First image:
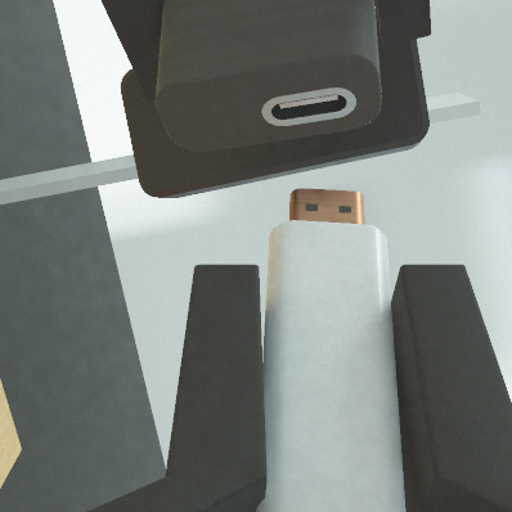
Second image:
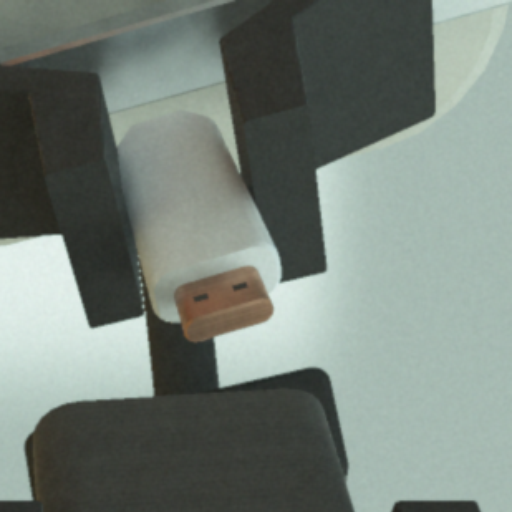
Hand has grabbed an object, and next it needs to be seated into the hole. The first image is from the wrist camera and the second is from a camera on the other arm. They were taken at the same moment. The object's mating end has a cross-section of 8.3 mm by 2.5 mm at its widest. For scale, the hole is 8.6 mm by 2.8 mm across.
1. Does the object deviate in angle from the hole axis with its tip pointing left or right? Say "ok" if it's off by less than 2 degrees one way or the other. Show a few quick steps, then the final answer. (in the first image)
Tip at (326, 196)
30 mm back along its center line: (328, 419)
If it were straight, that would be at (335, 447)
The difference has a component of 6.3 px left
At about 10.68 px/mm, that's 6.3 / 10.68 = 0.6 mm
Its rear end leans asin(0.6 / 30) = 1° that way, so its tip points right
Answer: ok
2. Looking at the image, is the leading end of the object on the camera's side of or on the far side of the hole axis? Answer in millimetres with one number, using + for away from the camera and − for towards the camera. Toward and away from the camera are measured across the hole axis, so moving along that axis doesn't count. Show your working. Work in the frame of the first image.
Tip at (326, 196), hole at (308, 107)
Gap along the axis ≈ 9.5 mm
Pushed straight in, it lands at (324, 131)
Its miss has a component of 25.0 px away from the camera
Scale that way ≈ 5.9 px/mm
Offset = 25.0 / 5.9 = 4.2 mm
Answer: +4.2
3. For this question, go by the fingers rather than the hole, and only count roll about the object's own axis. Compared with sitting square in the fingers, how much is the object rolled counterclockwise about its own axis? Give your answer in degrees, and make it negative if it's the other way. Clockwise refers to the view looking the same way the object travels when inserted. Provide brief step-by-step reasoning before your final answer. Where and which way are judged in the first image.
Across its tip, its midline runs from (290, 194) to (362, 198)
Square in the fingers, that would run from (290, 194) to (363, 198)
So it's rolled about 1° clockwise
Answer: -1
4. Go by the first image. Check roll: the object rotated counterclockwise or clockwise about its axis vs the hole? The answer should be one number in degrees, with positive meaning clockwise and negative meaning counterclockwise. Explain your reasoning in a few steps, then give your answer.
Across its tip, its midline runs from (290, 194) to (362, 198)
Matched to the hole, that would run from (290, 201) to (363, 191)
So it's rolled about 15° clockwise
Answer: +15
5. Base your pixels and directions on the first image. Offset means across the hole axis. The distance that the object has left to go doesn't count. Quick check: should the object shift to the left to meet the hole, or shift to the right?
It should shift to the left.
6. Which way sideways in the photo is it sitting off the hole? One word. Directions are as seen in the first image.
right
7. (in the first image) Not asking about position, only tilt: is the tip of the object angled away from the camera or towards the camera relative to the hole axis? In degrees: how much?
Away, 11 degrees
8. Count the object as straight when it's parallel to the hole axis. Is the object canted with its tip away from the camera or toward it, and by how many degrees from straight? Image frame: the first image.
Tip away from the camera, 11°
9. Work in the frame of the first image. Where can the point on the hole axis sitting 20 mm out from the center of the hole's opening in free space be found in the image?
(312, 255)
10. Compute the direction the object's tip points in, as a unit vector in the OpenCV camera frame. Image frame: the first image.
[0.08, -0.79, 0.61]
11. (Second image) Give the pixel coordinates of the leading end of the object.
(229, 321)
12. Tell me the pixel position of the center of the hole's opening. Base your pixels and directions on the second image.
(228, 433)
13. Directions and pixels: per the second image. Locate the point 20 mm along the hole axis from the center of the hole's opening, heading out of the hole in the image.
(194, 288)
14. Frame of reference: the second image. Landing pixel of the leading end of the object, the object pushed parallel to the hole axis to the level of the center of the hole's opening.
(247, 395)
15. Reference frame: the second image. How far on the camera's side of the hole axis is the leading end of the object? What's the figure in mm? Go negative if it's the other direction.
+3.9
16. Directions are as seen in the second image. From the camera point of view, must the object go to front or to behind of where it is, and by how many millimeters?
To behind, 3.9 mm
